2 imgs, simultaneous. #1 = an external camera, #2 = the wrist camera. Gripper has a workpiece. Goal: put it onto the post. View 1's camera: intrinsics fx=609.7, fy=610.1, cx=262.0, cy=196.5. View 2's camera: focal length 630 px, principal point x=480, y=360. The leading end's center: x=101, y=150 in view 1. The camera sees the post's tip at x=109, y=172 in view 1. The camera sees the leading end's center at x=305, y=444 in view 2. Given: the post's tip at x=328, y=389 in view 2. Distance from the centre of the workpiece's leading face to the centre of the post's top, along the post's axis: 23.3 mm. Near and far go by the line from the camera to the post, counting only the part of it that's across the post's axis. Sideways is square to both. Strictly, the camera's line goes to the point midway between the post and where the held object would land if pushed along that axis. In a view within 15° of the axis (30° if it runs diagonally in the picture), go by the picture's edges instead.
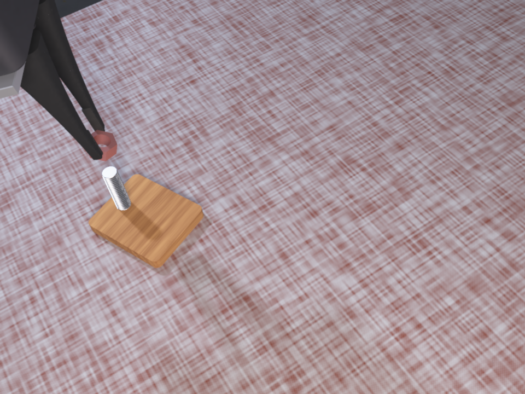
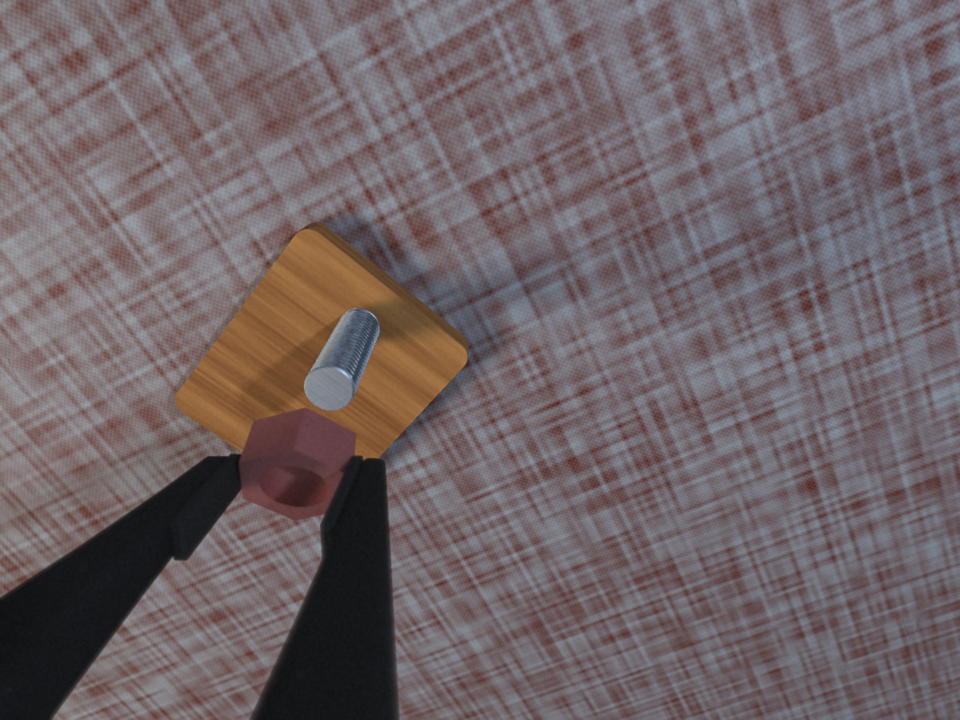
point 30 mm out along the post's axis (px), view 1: x=97, y=145
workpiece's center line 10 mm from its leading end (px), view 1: x=101, y=140
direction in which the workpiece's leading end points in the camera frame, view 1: [-0.24, 0.62, 0.74]
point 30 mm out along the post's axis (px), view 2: x=293, y=460
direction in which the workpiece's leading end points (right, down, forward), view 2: [0.00, -0.68, 0.74]
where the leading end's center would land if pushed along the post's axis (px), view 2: x=331, y=391
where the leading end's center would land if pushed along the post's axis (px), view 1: x=110, y=171
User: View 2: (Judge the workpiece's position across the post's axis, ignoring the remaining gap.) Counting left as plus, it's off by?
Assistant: -0.8 mm
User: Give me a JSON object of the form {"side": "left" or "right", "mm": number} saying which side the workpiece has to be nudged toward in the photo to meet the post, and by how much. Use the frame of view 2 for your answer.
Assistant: {"side": "left", "mm": 0.8}
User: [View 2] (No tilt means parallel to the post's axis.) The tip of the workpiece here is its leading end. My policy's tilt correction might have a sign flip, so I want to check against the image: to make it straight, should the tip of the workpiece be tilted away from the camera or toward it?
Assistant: The tip should be tilted away from the camera.
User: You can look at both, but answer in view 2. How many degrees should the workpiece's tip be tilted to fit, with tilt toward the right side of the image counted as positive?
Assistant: 9°
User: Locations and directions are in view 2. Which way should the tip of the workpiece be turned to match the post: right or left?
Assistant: Right
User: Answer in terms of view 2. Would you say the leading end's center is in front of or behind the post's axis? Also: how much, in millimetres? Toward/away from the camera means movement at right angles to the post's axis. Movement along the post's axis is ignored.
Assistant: behind, 0.3 mm
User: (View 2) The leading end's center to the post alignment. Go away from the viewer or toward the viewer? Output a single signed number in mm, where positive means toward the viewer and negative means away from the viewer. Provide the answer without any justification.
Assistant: 0.3
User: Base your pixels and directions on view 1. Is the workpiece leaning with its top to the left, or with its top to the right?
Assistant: Top to the right
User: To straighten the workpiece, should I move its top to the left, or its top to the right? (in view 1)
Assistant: Top to the left
